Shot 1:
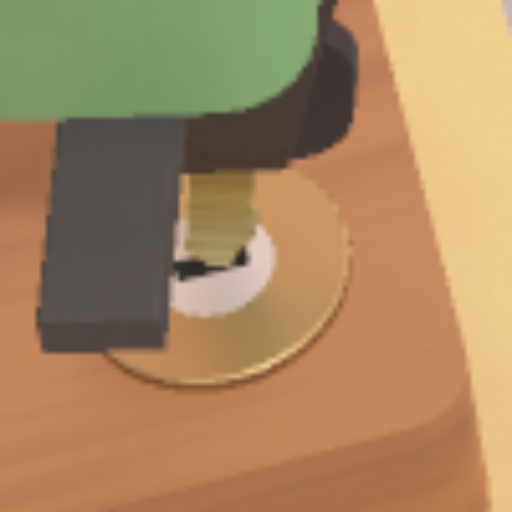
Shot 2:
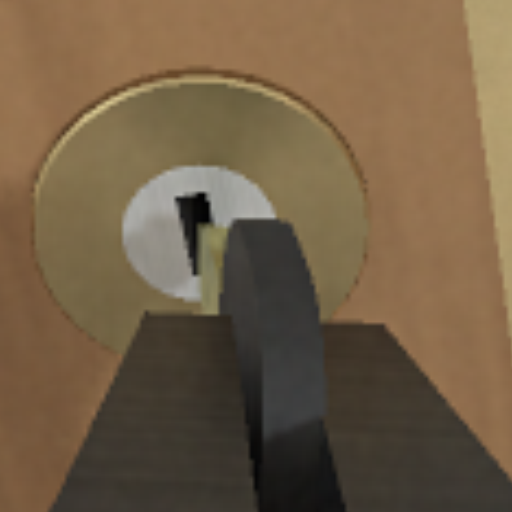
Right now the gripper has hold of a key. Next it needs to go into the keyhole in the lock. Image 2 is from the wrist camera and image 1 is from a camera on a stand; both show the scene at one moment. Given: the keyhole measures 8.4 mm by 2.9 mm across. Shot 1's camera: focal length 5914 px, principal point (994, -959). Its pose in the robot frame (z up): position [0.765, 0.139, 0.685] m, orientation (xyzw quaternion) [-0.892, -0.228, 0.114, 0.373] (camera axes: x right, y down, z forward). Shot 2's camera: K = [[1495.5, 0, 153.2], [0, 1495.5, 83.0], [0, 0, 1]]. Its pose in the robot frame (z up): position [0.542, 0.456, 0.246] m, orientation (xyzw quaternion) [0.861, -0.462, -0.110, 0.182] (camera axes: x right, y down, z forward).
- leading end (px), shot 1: (220, 256)
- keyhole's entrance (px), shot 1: (211, 263)
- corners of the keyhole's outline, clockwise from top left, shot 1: (172, 262), (246, 243), (250, 264), (177, 283)
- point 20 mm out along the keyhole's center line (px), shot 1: (189, 158)
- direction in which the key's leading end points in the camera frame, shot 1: [-0.14, 0.67, 0.73]
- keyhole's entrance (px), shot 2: (199, 234)
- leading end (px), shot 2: (213, 237)
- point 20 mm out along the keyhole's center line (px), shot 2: (201, 364)
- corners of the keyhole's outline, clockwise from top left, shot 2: (174, 197), (206, 191), (224, 270), (193, 275)
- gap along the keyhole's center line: 2.9 mm
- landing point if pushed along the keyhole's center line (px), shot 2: (213, 220)
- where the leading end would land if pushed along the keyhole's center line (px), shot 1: (223, 271)
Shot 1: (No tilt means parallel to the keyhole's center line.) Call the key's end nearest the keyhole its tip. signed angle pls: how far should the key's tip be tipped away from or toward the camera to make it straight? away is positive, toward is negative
-6°
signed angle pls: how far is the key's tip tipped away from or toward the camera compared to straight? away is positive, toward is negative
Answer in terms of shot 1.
+6°
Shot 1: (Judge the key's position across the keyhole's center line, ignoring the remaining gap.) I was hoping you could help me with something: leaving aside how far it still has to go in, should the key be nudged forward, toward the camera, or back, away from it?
back
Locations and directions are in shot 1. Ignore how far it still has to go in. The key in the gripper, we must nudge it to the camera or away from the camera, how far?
Away from the camera, 1.4 mm.
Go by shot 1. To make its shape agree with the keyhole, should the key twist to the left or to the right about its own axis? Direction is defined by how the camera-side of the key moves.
right
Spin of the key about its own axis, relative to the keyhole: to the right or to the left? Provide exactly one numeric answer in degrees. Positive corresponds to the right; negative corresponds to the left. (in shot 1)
-15
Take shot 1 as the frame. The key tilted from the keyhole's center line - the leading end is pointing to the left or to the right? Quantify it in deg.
9° left
